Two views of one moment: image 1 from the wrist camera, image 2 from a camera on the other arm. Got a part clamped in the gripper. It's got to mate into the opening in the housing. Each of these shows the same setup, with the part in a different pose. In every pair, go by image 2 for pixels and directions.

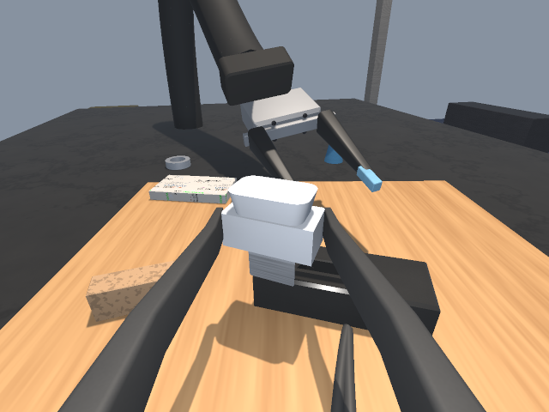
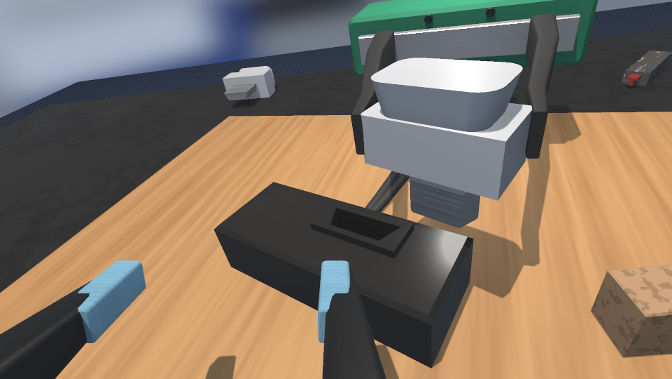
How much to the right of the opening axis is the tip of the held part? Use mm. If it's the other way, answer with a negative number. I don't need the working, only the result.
33.7

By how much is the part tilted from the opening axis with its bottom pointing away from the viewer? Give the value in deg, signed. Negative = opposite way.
0

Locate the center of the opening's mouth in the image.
(360, 222)

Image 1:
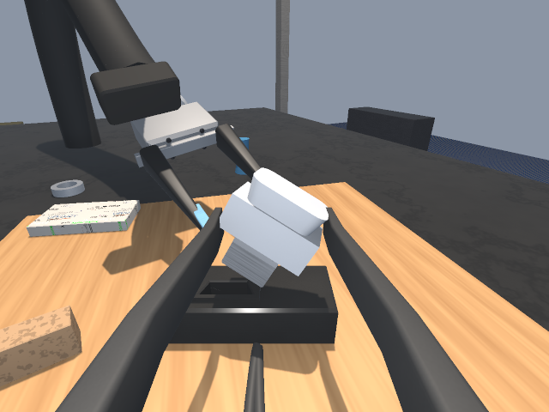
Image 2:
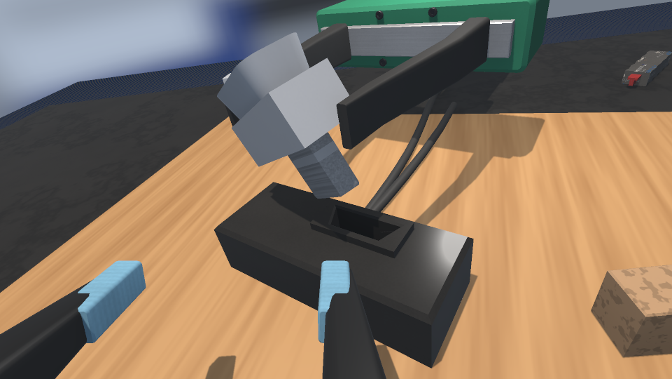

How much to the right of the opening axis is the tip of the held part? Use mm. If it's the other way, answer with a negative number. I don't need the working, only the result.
-8.4

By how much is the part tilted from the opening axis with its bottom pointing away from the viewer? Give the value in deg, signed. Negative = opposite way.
-19

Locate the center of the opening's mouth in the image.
(360, 222)

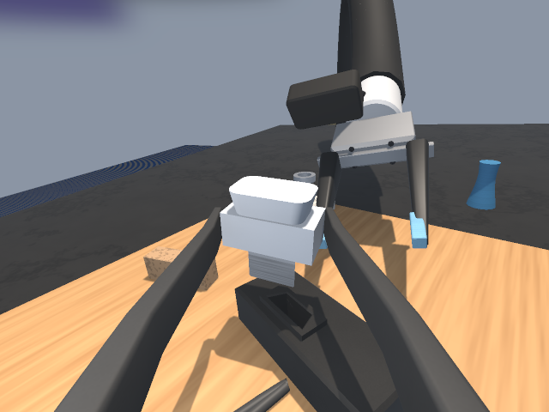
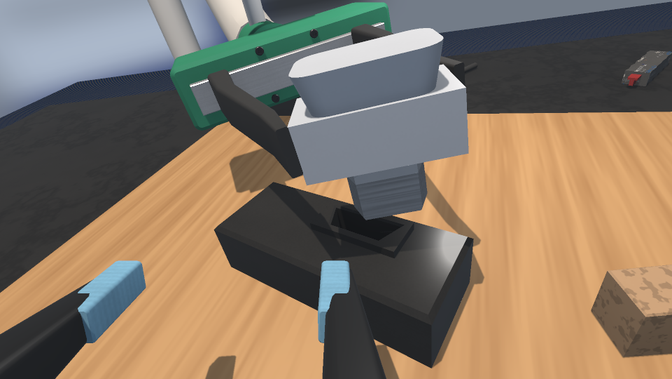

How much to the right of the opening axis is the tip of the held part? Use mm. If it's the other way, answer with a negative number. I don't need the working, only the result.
13.7

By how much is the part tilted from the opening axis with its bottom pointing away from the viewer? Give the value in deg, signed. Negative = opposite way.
-2

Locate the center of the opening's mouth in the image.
(360, 222)

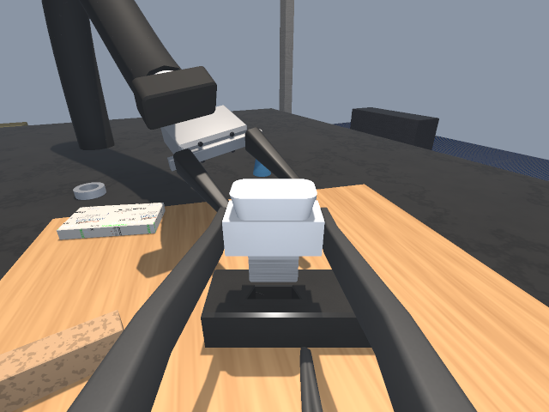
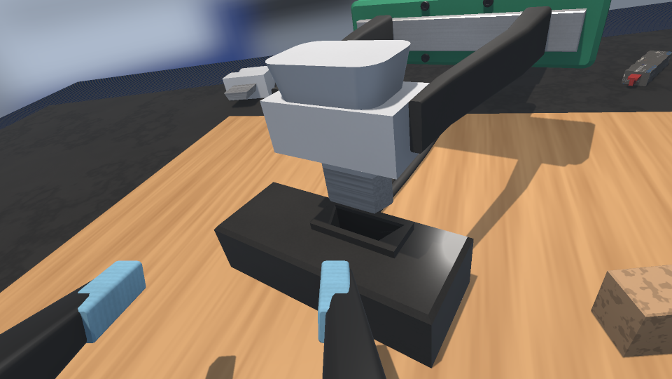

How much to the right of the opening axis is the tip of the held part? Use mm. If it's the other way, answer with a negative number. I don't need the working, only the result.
0.0

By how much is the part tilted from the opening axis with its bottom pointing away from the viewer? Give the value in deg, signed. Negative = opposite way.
0

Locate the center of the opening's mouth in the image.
(360, 222)
